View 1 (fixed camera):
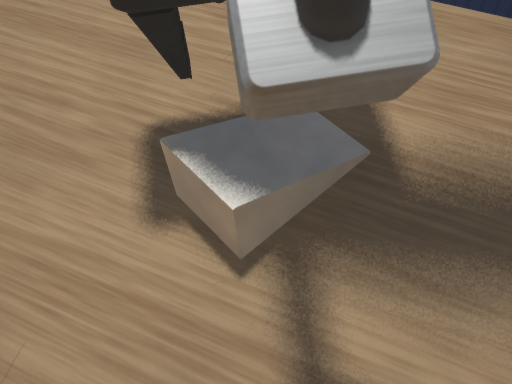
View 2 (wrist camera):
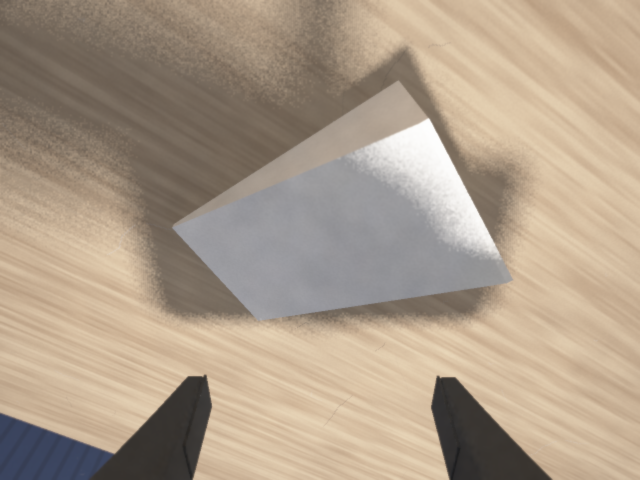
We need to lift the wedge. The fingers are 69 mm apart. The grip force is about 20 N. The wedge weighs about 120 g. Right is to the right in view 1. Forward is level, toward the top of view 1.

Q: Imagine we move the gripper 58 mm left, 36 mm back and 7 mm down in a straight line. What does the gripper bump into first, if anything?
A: Nothing
